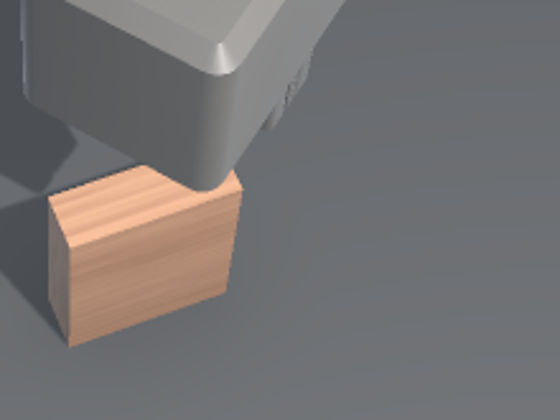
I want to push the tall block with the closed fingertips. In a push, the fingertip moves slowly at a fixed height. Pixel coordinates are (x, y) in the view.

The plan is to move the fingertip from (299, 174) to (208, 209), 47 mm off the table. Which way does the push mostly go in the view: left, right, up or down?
left

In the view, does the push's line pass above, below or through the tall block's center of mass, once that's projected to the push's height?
Through it

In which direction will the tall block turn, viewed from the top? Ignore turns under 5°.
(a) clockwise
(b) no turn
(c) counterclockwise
b
